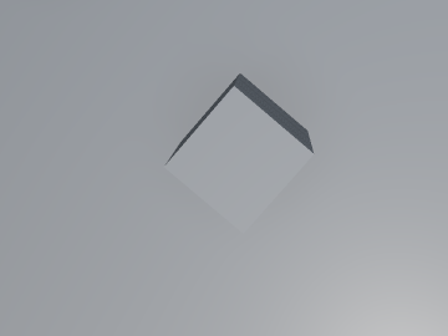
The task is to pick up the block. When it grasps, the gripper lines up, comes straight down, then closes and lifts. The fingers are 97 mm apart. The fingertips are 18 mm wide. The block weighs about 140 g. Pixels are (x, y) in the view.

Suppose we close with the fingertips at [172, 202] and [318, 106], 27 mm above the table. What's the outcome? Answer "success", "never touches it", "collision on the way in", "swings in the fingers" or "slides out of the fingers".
success
